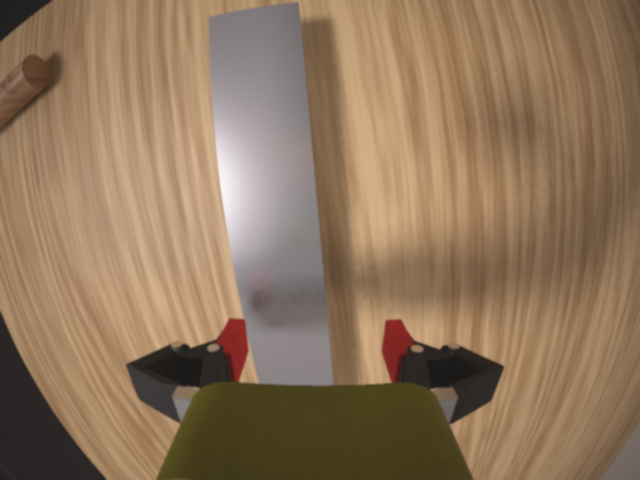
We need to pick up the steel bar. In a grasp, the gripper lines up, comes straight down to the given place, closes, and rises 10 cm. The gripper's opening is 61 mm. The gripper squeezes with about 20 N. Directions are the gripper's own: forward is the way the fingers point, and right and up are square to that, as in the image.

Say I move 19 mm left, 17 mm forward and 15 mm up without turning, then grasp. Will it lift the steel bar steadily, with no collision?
No.

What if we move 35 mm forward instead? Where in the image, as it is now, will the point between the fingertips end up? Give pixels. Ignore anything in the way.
[316, 302]
